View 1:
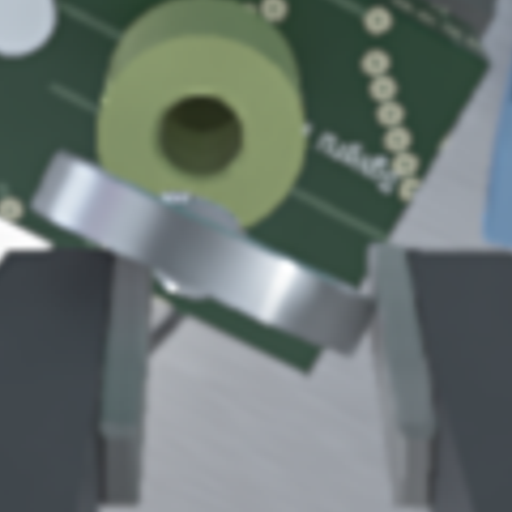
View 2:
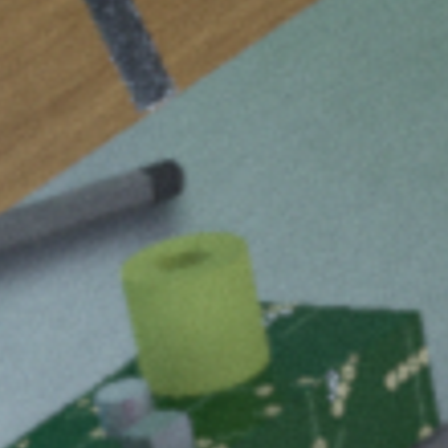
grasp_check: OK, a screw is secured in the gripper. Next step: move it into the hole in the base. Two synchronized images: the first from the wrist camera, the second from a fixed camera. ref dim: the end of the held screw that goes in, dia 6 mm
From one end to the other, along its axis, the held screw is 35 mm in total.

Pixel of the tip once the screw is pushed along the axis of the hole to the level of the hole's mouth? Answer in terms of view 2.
[190, 260]

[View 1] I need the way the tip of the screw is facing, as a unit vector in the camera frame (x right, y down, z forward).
[-0.08, -0.02, 1.00]

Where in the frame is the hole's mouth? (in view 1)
[201, 137]

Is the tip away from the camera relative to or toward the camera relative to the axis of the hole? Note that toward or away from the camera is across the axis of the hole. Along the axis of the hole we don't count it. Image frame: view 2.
toward

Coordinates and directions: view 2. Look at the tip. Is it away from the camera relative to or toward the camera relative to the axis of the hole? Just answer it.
toward

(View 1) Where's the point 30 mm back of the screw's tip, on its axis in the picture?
[209, 256]

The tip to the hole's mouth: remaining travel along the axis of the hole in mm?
21.6 mm

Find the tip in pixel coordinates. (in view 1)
[176, 234]

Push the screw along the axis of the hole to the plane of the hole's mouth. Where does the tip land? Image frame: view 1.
[182, 151]

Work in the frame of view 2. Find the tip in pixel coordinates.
[157, 101]

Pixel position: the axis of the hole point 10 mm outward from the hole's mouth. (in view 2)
[168, 185]

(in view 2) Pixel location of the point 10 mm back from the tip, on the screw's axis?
[123, 30]

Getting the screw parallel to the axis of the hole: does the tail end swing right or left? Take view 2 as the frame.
right

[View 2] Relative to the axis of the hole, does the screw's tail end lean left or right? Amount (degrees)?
left, 14 degrees

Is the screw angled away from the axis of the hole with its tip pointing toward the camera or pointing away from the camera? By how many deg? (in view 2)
toward, 8 degrees

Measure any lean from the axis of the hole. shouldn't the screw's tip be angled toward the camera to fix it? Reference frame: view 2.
no

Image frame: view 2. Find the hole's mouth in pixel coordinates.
[183, 257]

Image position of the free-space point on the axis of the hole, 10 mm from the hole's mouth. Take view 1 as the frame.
[199, 171]

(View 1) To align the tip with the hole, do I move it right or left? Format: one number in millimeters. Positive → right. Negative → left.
1.4

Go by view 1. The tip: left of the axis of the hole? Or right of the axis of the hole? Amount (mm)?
left, 1.4 mm
